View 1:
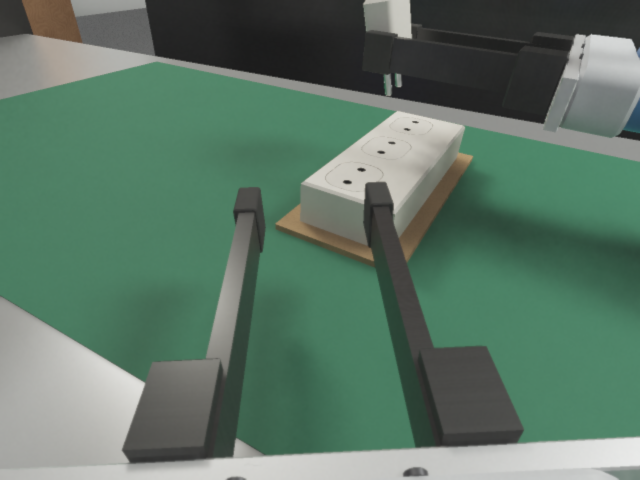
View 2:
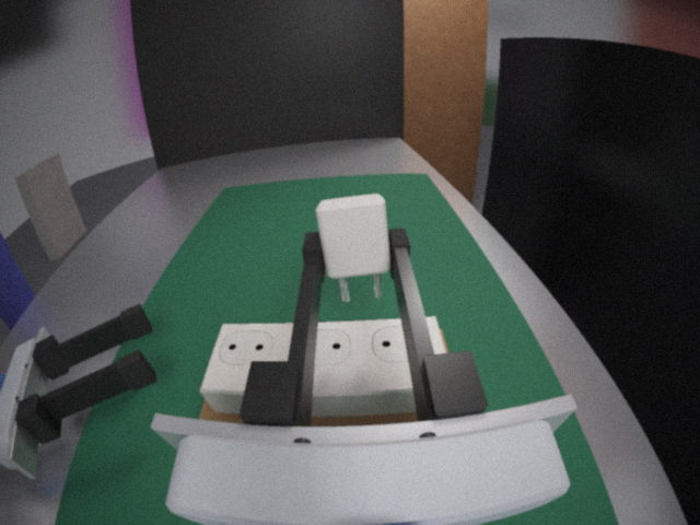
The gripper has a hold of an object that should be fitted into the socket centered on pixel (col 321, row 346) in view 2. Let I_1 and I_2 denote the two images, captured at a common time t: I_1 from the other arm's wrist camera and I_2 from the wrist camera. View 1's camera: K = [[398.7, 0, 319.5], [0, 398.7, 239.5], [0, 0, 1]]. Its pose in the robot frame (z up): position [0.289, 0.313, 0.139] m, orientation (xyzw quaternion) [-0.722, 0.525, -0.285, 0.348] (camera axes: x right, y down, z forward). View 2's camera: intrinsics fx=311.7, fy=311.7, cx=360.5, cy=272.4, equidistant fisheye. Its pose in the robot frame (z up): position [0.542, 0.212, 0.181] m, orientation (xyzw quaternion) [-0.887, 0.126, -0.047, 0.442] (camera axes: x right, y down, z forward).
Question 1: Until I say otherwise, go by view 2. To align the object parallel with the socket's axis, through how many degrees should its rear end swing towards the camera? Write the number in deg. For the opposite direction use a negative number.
13
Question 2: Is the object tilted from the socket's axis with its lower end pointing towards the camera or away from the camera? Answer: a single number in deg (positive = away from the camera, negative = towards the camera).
-13
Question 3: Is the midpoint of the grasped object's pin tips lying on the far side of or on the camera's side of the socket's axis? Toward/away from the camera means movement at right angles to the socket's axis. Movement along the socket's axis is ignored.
far side
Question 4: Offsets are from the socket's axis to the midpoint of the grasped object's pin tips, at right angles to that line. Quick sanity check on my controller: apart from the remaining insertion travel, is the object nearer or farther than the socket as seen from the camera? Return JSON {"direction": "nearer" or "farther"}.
{"direction": "farther"}
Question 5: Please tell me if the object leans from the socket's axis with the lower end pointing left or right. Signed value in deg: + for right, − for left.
4
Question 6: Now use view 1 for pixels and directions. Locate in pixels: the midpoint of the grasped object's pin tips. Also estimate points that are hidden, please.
[393, 90]
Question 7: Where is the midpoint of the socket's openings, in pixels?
[386, 147]
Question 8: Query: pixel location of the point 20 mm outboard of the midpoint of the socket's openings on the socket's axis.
[391, 118]
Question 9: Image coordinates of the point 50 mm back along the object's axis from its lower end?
[387, 8]
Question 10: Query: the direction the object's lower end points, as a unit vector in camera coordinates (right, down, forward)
[0.18, 0.81, 0.56]
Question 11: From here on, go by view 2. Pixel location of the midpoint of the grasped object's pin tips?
[362, 298]
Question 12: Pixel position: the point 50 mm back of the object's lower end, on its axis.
[351, 214]
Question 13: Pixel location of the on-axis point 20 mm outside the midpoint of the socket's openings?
[317, 324]
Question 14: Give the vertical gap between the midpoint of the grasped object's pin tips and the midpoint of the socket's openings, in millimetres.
29.6 mm
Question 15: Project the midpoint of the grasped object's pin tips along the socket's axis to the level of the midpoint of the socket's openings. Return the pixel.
[363, 332]
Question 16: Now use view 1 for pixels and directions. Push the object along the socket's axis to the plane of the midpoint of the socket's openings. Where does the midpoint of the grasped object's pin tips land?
[387, 131]
